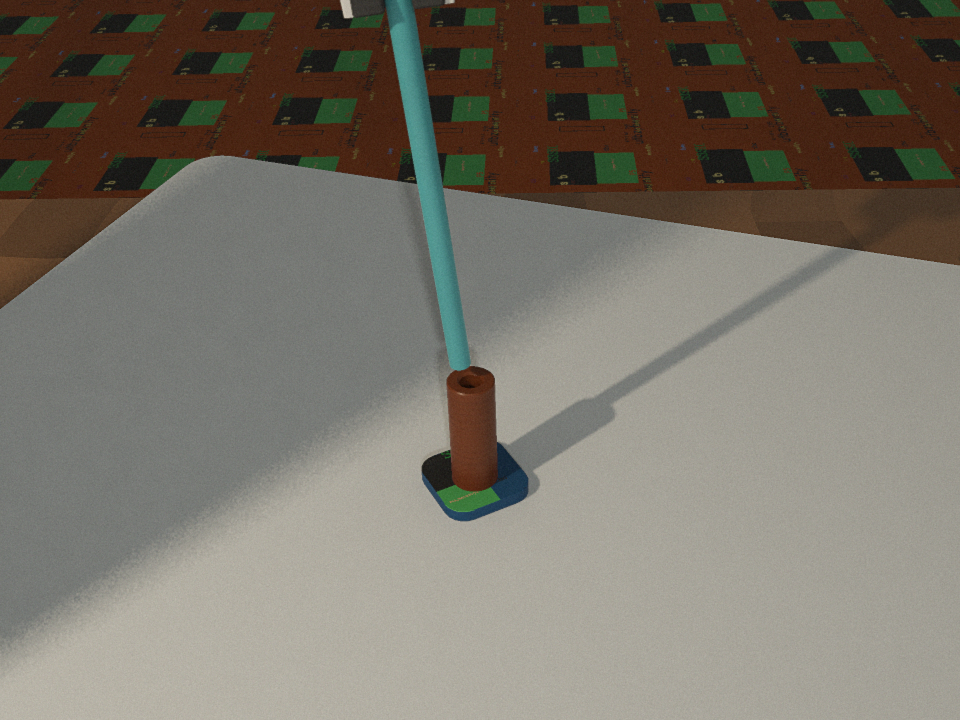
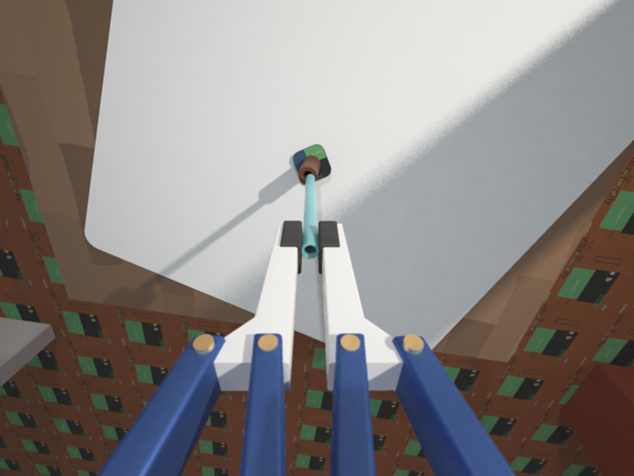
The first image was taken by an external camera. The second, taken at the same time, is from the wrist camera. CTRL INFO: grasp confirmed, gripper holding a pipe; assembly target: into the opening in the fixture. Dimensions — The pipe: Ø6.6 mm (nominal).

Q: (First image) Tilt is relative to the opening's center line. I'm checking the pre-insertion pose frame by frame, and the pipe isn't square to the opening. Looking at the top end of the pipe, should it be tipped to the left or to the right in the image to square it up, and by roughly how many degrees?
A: To the right, about 5°
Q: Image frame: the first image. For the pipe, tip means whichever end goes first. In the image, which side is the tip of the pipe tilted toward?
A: Right
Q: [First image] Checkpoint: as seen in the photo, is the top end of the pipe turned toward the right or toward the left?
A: left
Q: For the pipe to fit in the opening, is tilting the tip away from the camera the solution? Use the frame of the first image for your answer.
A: No
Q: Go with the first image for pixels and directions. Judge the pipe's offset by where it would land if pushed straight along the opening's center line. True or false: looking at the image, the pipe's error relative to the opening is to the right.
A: False
